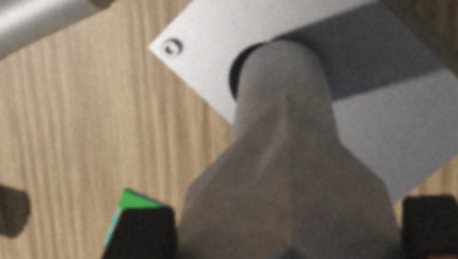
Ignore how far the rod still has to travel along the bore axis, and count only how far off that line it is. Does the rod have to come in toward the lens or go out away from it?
out

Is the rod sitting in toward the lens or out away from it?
in

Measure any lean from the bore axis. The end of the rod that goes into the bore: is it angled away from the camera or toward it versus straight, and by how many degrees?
Away from the camera, 3°

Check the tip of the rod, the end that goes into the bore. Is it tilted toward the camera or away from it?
Away from it

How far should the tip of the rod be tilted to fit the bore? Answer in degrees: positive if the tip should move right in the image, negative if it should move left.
+6°

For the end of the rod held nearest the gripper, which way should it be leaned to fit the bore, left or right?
left

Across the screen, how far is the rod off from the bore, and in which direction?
3.8 mm to the right

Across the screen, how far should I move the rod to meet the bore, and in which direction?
3.8 mm to the left

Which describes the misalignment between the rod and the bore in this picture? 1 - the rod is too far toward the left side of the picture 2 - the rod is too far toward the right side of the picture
2
